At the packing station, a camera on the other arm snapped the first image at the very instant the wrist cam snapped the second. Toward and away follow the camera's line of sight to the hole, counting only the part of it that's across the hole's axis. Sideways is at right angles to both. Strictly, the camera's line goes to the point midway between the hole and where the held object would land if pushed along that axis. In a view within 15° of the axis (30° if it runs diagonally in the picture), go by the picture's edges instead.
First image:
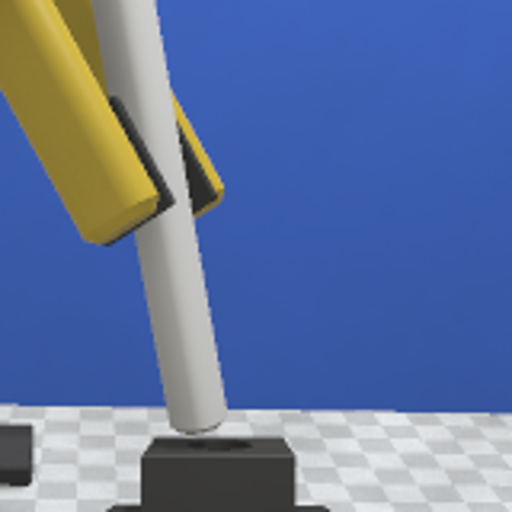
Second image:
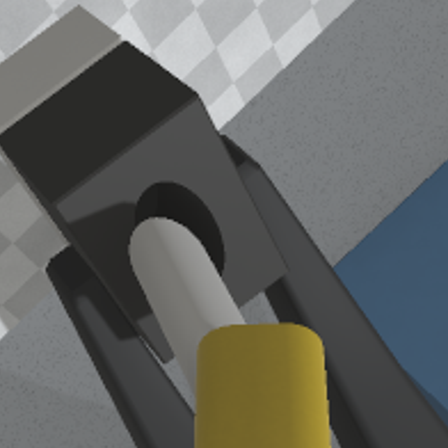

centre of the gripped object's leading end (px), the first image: (199, 424)
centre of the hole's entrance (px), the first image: (218, 444)
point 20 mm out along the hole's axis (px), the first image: (219, 331)
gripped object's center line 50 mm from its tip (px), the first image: (147, 139)
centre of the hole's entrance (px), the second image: (181, 241)
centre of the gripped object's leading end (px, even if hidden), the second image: (170, 262)
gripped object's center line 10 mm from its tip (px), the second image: (193, 306)
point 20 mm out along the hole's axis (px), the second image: (242, 301)
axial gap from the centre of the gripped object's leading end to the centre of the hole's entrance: 3.6 mm
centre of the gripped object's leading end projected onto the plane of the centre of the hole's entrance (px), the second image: (160, 252)
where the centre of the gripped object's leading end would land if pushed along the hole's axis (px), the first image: (199, 444)
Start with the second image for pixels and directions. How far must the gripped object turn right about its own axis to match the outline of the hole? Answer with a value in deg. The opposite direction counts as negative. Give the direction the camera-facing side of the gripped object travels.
+2
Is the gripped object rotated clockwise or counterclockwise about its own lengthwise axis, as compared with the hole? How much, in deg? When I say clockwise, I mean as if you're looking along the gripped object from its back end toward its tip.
counterclockwise, 2°
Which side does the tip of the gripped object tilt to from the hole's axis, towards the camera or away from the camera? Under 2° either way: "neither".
towards
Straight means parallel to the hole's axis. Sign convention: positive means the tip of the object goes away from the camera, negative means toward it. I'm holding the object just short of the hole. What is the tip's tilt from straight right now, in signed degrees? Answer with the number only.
-5
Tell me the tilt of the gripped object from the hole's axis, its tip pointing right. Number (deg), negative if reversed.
+11
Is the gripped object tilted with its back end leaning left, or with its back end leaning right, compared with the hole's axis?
left
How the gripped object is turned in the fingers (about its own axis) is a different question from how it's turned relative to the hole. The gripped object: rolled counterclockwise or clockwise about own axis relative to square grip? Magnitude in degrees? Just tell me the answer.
counterclockwise, 22°
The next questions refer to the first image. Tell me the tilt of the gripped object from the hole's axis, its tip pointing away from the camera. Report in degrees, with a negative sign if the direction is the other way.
+6
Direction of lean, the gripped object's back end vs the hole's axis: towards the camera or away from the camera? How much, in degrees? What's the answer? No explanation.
towards, 6°
